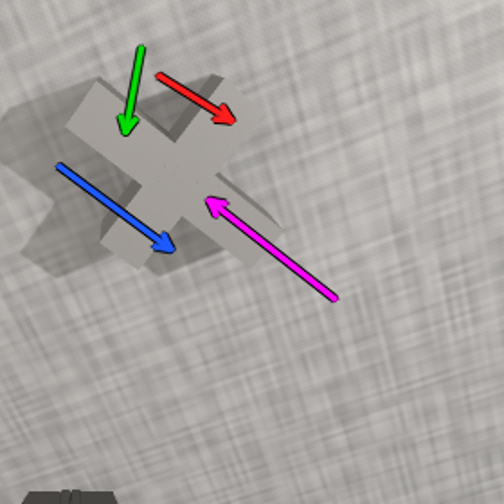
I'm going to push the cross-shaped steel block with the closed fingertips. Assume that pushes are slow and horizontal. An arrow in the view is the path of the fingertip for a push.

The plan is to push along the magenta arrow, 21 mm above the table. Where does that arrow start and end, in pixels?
From (334, 298) to (209, 200)

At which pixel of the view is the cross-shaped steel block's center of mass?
(175, 172)

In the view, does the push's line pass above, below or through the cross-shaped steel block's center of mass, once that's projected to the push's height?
Through it

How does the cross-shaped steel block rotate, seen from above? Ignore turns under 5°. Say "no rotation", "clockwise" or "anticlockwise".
no rotation
